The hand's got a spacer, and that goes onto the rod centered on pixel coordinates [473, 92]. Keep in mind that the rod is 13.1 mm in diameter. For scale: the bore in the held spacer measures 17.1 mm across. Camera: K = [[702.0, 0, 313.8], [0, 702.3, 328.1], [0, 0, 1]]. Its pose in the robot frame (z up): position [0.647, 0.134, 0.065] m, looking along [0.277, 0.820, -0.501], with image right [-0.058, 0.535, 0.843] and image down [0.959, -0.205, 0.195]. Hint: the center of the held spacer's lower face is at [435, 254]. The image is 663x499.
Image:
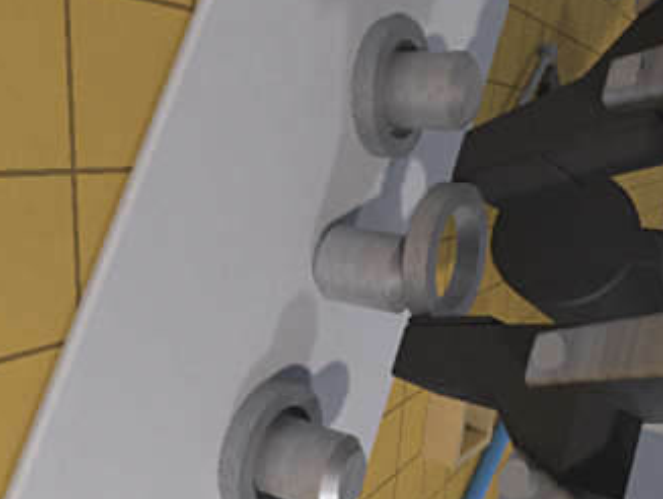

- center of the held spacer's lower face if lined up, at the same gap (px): [477, 92]
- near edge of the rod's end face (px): [463, 88]
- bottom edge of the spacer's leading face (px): [428, 324]
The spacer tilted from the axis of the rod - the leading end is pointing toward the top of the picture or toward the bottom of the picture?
down
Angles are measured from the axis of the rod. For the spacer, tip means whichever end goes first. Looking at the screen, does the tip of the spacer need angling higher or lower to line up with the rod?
Higher
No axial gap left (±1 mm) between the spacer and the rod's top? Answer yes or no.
yes
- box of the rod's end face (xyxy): [463, 63, 482, 119]
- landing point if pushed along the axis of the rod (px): [431, 254]
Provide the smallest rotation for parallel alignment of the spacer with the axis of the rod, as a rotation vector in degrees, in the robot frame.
[-3, 2, 0]
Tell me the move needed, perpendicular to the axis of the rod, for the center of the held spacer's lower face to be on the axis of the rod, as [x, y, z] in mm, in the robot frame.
[-26.6, 11.2, 0.0]
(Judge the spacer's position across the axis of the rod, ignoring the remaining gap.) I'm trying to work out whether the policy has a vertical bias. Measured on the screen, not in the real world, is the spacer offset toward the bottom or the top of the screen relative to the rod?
Bottom
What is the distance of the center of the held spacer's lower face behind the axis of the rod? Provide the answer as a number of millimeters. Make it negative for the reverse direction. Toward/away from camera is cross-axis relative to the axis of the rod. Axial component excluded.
-9.7
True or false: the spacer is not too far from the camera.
True
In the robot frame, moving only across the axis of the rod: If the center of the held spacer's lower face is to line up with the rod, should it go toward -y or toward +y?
+y
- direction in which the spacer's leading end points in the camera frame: [-0.82, -0.17, 0.55]
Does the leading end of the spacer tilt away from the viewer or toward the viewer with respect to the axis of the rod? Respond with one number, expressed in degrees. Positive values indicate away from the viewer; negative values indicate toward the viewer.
3
